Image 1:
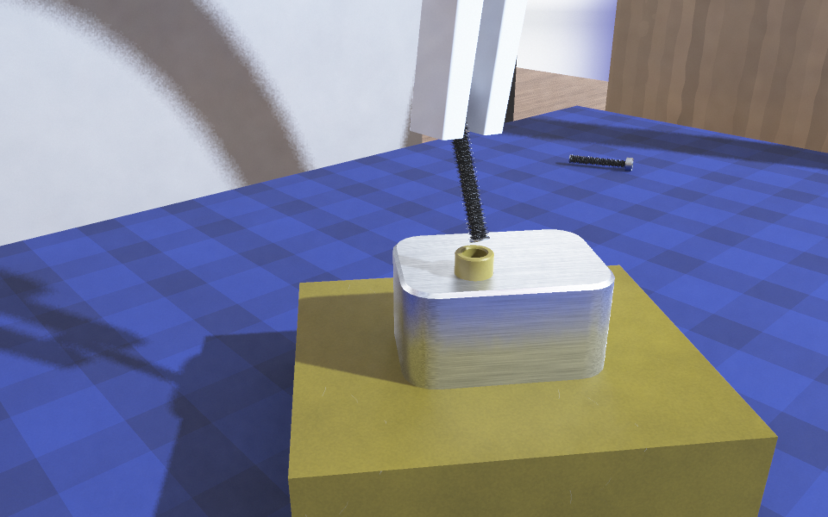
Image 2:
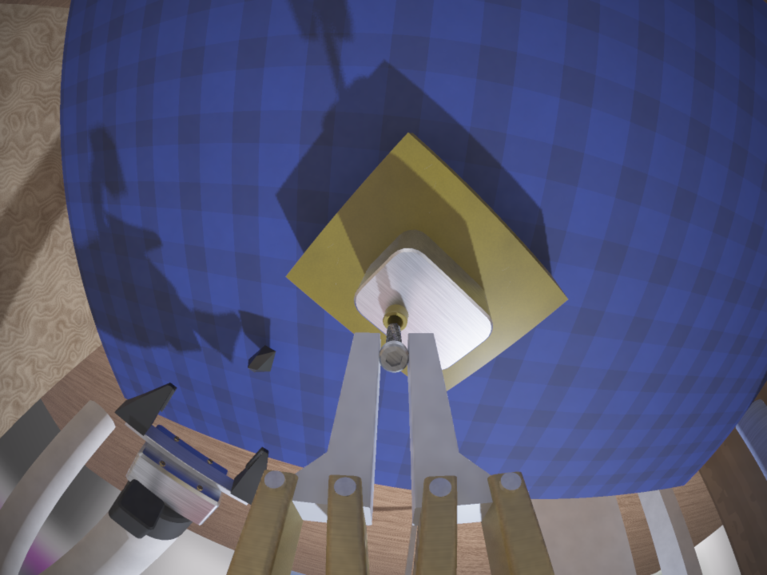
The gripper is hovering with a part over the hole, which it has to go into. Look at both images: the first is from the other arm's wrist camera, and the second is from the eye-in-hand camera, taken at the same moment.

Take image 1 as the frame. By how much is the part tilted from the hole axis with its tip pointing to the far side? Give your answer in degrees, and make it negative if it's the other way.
-18

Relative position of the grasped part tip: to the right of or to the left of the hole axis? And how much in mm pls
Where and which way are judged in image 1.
right, 1 mm

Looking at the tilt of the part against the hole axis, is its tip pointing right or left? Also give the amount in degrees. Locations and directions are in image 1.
right, 13°

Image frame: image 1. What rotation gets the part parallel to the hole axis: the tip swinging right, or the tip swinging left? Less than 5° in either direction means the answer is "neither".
left
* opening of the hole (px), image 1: [474, 252]
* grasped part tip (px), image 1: [479, 240]
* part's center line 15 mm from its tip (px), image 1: [469, 186]
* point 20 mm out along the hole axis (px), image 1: [476, 182]
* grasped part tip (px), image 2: [393, 329]
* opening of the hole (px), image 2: [394, 322]
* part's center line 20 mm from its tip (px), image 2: [393, 340]
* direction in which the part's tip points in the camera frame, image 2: [0.03, -0.07, 1.00]
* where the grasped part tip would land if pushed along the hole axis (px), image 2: [394, 325]
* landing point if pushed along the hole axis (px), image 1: [479, 253]

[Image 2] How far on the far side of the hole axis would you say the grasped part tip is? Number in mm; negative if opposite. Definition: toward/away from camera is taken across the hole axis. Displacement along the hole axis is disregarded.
2
